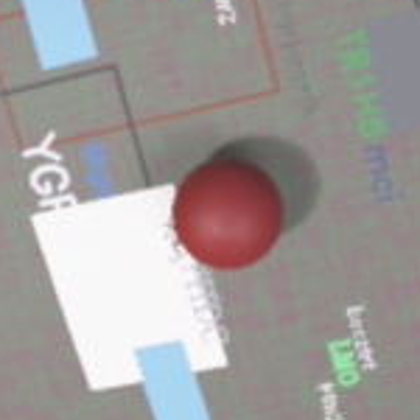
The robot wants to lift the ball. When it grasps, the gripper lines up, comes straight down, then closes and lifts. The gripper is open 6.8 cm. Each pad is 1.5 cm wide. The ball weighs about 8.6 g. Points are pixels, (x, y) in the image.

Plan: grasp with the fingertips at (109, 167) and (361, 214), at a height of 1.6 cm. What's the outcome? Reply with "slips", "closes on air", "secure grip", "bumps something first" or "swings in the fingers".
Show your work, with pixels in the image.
Way in: clear.
The fingers overlap it by 1.5 cm from their tips.
Width at the pads: 2.9 cm
Once gripped, the pads press on it about 10° from head-on.
Weight: about 8.6 g
Center of mass: (227, 213), 0.7 cm horizontally from the middle of where it's gripped
The pads can hold that.
Answer: secure grip
